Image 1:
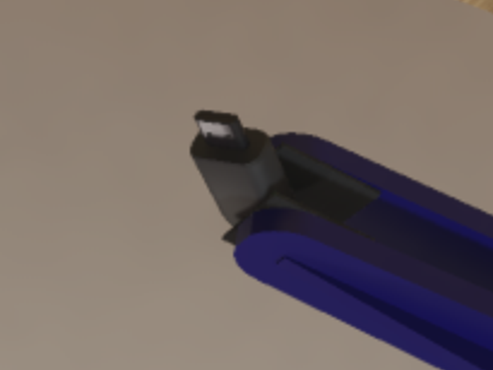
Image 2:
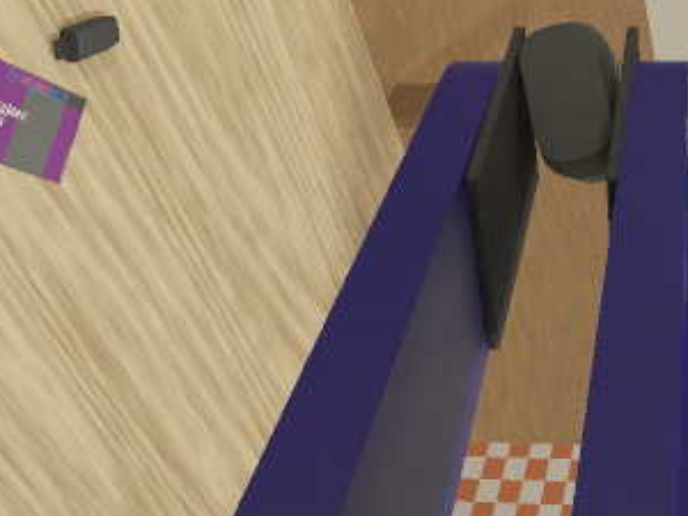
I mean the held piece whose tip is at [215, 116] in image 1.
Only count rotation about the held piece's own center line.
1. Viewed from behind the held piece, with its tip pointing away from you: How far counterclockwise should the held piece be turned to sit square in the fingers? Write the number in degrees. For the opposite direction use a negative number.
-15
